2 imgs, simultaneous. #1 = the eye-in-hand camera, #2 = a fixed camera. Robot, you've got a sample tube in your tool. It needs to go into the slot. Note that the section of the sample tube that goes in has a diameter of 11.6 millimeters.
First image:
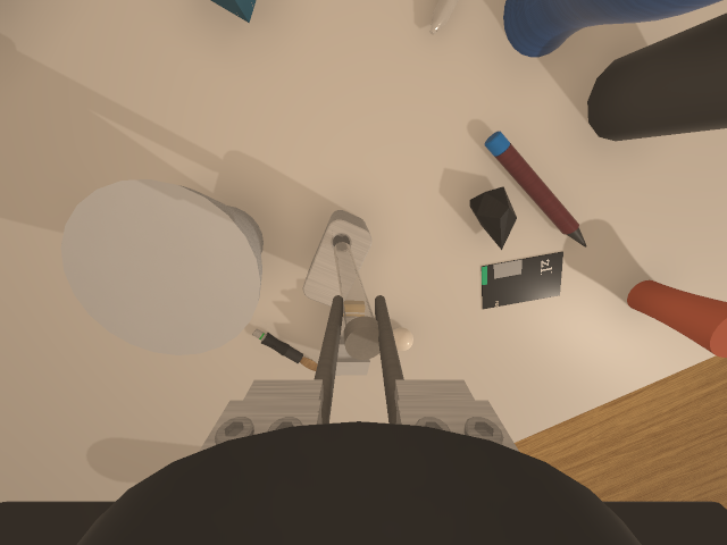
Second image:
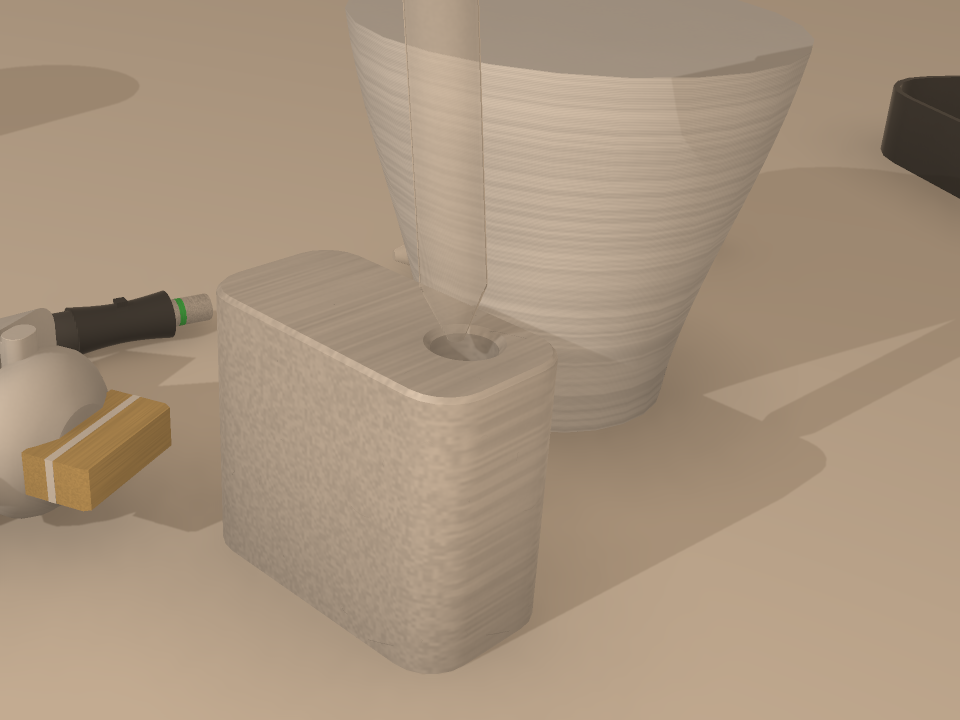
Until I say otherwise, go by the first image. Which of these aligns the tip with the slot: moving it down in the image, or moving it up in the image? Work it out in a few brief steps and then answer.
Tip at (341, 245), slot at (341, 242)
Gap along the axis ≈ 0.3 mm
Pushed straight in, it lands at (341, 245)
Its miss has a component of 2.4 px down in the image
Scale that way ≈ 1.38 px/mm
Offset = 2.4 / 1.38 = 1.7 mm
Final answer: Up

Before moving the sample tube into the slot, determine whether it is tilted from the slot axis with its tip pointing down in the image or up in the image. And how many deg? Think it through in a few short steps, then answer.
Tip at (341, 245)
50 mm back along its center line: (348, 274)
If it were straight, that would be at (340, 268)
The difference has a component of 6.3 px down in the image
At about 1.77 px/mm, that's 6.3 / 1.77 = 3.6 mm
Its back end leans asin(3.6 / 50) = 4° that way, so its tip points up in the image
Final answer: 4° up

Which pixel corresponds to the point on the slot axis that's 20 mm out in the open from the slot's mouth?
(341, 250)

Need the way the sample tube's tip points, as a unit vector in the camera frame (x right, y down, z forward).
[-0.14, -0.39, 0.91]

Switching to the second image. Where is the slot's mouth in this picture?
(465, 341)

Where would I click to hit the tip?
(455, 338)

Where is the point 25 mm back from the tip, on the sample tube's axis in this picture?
(450, 204)

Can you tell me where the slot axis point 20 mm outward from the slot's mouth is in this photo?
(472, 234)

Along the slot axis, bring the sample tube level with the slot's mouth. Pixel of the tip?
(455, 339)
